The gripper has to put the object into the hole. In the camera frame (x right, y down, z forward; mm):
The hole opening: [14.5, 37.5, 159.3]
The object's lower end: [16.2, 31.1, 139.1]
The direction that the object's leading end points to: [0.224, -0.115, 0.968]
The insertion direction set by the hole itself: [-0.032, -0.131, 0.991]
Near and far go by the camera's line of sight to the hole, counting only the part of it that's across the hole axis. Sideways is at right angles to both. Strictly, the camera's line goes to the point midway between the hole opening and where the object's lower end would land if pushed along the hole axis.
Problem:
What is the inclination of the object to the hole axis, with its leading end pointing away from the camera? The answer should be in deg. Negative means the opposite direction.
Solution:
5.9

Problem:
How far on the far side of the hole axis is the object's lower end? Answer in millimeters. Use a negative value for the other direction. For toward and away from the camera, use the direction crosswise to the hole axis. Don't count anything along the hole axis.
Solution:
-8.1

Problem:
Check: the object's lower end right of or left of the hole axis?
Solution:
Right

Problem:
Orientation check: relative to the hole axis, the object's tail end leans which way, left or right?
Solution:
Left
